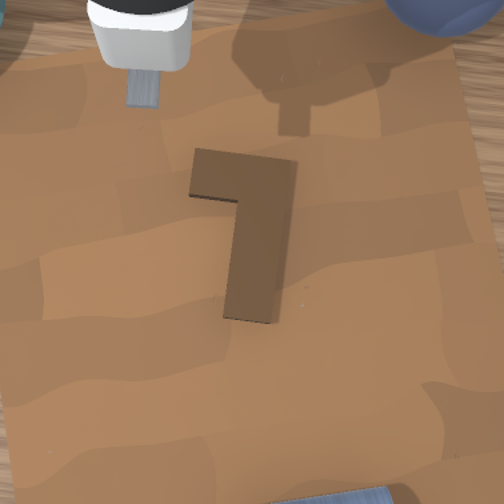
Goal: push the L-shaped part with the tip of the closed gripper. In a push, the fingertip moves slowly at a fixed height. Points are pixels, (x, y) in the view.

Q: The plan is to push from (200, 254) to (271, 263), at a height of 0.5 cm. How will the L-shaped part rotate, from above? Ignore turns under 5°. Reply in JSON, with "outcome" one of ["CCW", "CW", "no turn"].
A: {"outcome": "CCW"}
